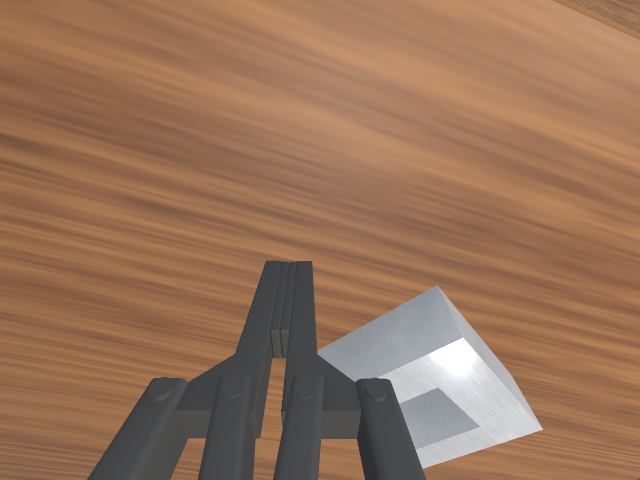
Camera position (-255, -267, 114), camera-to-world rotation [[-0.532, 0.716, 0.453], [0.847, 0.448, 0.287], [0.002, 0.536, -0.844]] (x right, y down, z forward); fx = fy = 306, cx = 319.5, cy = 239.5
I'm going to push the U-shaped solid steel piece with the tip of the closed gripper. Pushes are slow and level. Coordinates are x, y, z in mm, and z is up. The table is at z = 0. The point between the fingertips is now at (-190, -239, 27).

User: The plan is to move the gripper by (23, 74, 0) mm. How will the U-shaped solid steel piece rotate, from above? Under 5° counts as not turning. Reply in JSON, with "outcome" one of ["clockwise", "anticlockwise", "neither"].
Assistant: {"outcome": "neither"}
